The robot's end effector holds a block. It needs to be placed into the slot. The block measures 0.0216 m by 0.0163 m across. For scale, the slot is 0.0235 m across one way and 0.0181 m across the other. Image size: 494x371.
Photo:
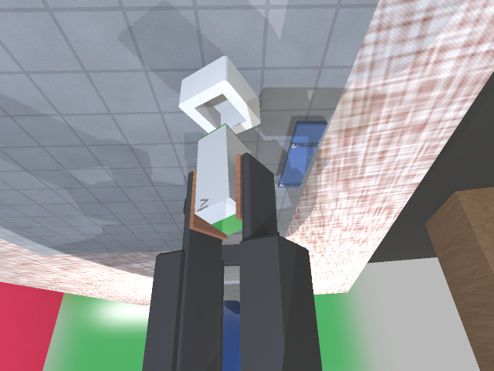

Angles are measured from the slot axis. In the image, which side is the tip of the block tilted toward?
Left
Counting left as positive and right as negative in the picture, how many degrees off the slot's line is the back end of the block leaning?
-2°
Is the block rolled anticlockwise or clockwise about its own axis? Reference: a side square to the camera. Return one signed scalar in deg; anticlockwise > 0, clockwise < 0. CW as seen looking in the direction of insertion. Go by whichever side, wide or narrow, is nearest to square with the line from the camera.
34
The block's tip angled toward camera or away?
away
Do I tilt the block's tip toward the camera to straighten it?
Yes.
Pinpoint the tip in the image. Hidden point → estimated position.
(225, 145)
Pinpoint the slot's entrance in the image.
(221, 114)
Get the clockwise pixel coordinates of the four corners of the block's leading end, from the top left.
(198, 139), (225, 123), (250, 150), (225, 164)
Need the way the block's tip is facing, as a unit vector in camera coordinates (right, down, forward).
[-0.08, -0.76, 0.65]
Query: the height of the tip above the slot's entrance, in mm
21.5 mm
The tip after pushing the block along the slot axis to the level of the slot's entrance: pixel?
(225, 113)
